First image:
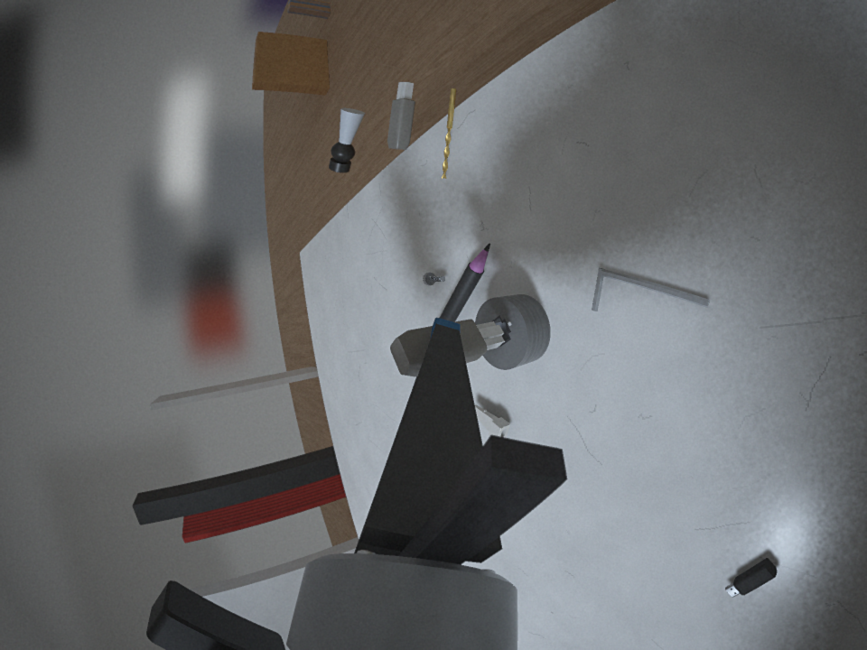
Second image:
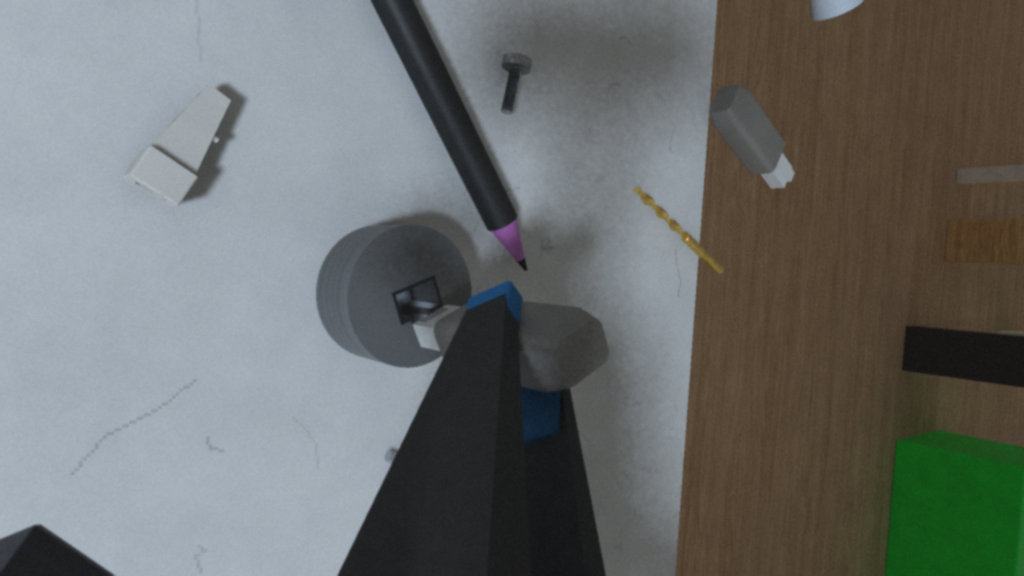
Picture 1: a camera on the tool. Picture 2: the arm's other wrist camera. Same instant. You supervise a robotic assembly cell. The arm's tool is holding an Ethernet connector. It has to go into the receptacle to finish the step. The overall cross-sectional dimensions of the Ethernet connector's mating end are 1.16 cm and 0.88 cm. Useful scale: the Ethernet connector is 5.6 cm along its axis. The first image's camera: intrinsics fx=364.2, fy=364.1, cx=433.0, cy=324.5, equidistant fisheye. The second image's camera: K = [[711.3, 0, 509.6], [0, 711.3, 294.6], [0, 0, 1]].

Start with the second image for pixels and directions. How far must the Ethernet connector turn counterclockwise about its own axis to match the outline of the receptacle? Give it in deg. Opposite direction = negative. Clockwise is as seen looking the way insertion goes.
-5
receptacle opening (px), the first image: (500, 331)
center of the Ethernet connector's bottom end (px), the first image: (495, 334)
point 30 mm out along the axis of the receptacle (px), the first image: (456, 340)
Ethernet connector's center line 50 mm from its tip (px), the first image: (411, 353)
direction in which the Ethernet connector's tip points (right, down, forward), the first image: [0.81, -0.15, 0.57]
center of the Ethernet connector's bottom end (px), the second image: (433, 325)
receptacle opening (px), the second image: (418, 299)
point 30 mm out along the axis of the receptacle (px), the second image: (483, 308)
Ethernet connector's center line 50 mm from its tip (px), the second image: (562, 349)
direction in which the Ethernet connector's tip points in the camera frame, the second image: [-0.63, -0.07, 0.78]
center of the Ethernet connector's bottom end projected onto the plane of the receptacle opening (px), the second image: (414, 321)
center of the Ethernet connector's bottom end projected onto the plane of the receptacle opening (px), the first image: (508, 331)
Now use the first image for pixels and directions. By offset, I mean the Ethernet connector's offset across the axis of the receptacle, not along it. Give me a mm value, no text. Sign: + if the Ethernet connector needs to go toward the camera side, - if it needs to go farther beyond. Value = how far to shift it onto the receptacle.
-6.0
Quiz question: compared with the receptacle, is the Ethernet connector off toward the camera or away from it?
Toward it
